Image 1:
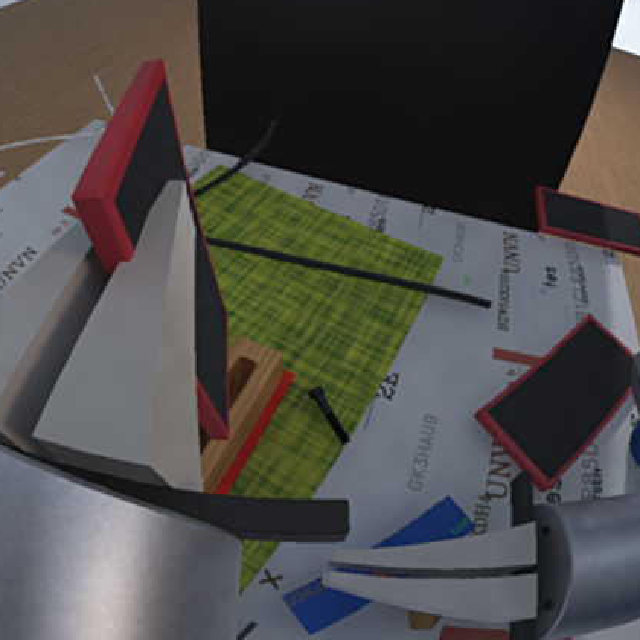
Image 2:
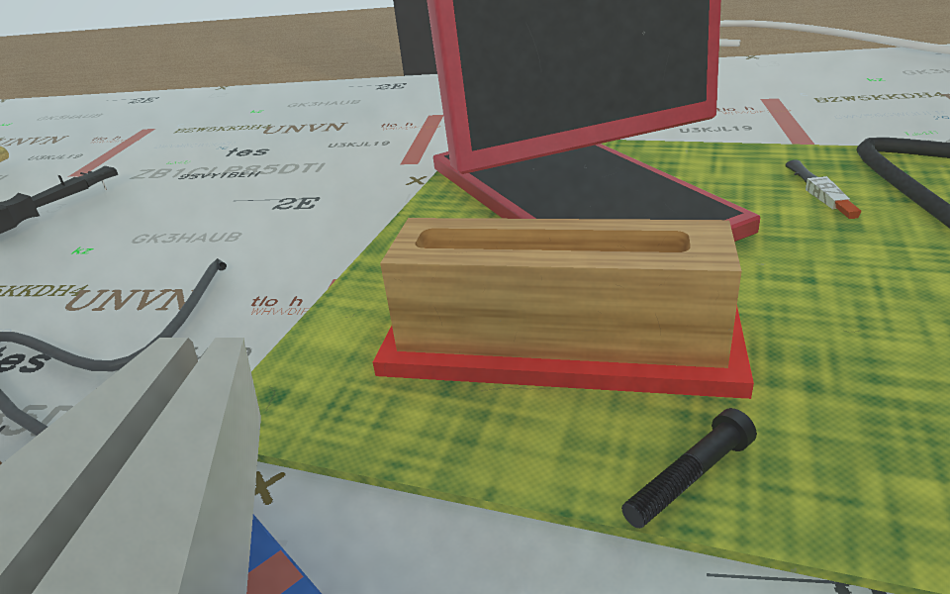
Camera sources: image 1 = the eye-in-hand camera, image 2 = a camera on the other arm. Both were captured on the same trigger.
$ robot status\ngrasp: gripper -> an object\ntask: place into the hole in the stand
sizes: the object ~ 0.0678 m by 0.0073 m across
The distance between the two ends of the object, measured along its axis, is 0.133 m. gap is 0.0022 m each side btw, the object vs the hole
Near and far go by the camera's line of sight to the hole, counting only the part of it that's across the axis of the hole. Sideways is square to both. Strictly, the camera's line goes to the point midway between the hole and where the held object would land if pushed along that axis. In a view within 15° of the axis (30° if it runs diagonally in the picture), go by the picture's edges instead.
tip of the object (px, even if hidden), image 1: x=220, y=372
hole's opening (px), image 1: x=215, y=411
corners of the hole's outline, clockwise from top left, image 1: x=239, y=354, x=259, y=362, x=187, y=474, x=166, y=462
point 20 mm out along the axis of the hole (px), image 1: x=209, y=395
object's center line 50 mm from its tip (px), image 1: x=193, y=311
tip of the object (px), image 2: x=587, y=142
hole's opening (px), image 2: x=548, y=239
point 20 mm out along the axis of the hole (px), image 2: x=545, y=168
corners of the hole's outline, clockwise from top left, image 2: x=423, y=228, x=688, y=230, x=691, y=252, x=412, y=248
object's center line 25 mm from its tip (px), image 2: x=582, y=32
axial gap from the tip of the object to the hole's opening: 26.7 mm
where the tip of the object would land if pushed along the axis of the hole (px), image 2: x=587, y=241
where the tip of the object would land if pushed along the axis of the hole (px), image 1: x=226, y=395
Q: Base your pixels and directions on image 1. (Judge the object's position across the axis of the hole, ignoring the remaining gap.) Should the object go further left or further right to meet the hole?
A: left
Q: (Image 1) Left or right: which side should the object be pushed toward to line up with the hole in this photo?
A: left
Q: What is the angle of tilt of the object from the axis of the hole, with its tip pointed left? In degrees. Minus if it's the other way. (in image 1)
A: -5
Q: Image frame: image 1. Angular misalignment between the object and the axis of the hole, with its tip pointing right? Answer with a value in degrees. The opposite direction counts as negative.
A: 5
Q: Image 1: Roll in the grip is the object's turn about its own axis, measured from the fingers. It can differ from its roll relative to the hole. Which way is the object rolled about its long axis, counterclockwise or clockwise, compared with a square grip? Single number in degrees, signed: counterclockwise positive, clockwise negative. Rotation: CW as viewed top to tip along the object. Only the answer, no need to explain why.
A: 8
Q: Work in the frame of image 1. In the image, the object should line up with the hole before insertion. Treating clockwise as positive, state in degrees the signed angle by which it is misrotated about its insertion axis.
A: -31°
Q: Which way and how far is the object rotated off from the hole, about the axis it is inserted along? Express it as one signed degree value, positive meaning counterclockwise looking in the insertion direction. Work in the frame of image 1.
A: +31°
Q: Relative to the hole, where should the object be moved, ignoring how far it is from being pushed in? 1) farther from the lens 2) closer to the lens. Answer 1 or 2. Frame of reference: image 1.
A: 2
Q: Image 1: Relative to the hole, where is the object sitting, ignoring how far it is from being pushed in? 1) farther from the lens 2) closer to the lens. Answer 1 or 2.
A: 1
